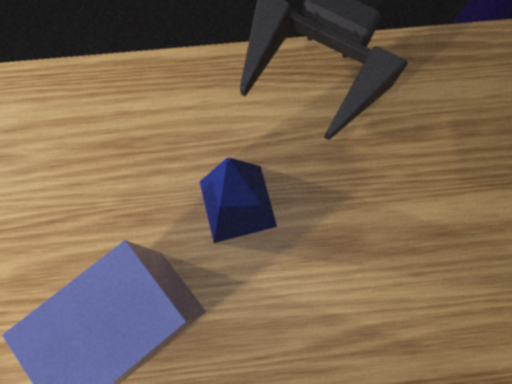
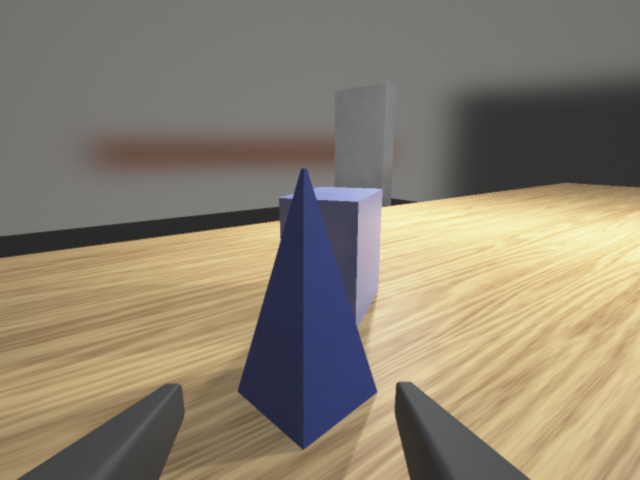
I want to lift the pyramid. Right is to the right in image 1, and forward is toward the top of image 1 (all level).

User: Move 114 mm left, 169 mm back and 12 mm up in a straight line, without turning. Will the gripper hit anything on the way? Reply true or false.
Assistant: true
